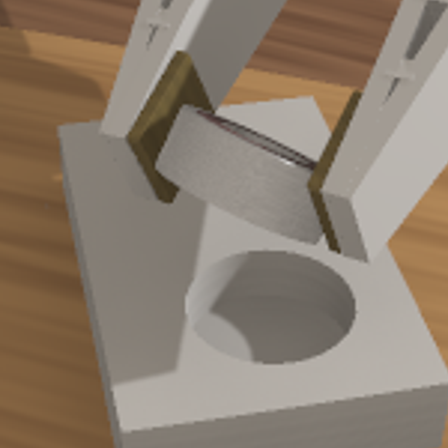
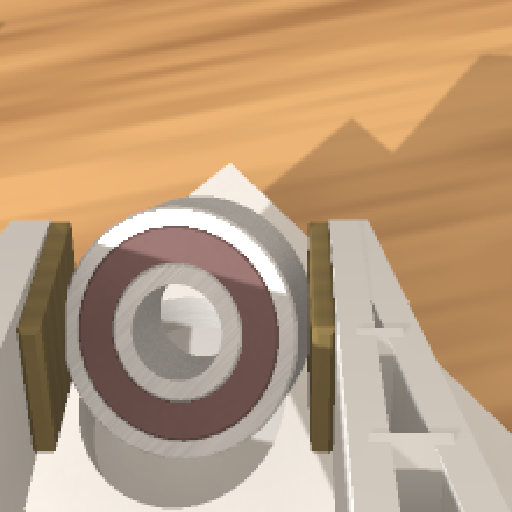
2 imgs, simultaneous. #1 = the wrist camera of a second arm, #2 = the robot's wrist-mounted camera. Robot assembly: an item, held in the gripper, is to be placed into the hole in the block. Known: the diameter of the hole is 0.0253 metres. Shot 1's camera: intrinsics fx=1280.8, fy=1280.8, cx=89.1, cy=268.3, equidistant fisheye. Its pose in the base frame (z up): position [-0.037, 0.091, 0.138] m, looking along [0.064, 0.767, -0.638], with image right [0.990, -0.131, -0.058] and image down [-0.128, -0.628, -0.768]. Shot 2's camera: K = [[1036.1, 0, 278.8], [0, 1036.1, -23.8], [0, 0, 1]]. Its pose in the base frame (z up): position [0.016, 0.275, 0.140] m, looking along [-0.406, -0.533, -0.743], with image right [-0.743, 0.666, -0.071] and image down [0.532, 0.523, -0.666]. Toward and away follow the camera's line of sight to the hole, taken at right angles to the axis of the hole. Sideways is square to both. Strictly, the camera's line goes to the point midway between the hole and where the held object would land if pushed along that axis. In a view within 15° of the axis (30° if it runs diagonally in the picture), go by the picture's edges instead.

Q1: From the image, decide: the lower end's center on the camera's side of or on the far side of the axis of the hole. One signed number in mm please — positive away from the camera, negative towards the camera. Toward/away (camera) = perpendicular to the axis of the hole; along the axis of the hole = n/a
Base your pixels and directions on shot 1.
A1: 0
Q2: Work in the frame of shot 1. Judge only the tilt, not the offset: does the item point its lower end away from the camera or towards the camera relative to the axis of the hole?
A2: Towards
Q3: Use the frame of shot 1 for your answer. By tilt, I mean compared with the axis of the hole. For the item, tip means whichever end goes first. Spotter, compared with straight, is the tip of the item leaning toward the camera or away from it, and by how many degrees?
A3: Toward the camera, 29°
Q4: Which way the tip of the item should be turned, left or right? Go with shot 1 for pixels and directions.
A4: It should be turned to the right.
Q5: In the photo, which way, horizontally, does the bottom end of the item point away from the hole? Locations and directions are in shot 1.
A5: Left
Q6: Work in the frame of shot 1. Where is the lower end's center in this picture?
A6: (237, 203)
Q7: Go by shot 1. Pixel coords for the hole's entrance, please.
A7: (270, 304)
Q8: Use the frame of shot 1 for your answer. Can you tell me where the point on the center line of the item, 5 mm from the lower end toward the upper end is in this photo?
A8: (252, 170)
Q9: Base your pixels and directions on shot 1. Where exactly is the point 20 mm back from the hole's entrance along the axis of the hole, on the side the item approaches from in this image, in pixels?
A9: (275, 194)
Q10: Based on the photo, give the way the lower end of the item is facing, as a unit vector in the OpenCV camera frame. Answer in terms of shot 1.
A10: [-0.40, 0.89, 0.22]
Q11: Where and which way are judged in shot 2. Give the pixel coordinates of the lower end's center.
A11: (201, 311)
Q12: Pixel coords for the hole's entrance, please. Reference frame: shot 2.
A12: (181, 395)
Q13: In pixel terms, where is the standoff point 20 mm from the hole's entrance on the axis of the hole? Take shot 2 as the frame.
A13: (155, 327)
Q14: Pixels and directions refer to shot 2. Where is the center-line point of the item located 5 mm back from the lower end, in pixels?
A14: (188, 322)
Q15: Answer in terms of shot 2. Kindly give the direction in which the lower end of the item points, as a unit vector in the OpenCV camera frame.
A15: [0.20, 0.09, 0.97]
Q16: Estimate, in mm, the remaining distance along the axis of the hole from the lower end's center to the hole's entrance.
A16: 18 mm
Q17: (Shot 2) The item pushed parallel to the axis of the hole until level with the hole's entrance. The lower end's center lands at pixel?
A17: (220, 375)
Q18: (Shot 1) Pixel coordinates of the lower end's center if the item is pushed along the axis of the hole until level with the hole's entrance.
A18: (235, 302)
